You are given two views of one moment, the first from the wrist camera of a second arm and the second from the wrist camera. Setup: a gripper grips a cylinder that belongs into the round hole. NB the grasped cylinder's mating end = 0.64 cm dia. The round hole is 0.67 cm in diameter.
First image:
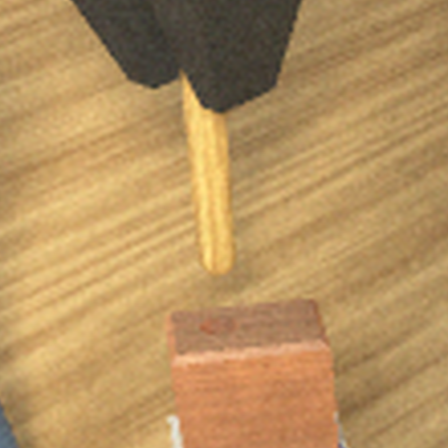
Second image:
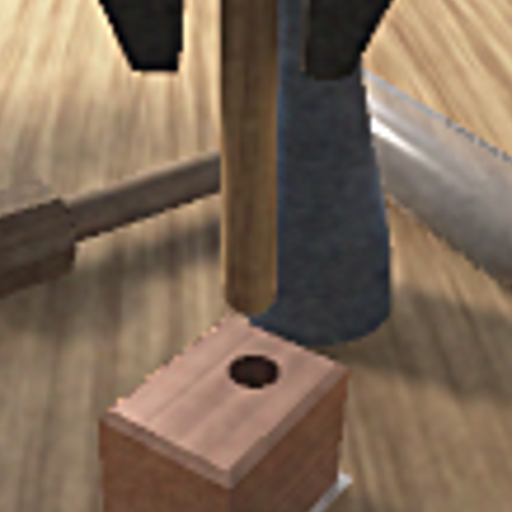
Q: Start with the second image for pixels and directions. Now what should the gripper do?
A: Swing the cylinder's tail end 2° to the right, pivoting on its tip. Move the cylinder 1.0 mm to the right and 0.5 mm further from the camera. Then slide it straight in.
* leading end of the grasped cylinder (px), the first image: (218, 273)
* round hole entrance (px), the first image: (218, 326)
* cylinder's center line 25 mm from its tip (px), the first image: (206, 128)
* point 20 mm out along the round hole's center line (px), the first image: (205, 215)
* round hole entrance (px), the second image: (254, 371)
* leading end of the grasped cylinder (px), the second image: (249, 310)
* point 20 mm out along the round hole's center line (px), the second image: (260, 237)
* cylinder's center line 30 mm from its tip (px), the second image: (248, 83)
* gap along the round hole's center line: 9.9 mm
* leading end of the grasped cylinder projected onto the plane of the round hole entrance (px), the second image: (246, 373)
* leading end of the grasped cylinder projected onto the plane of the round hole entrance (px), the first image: (224, 327)
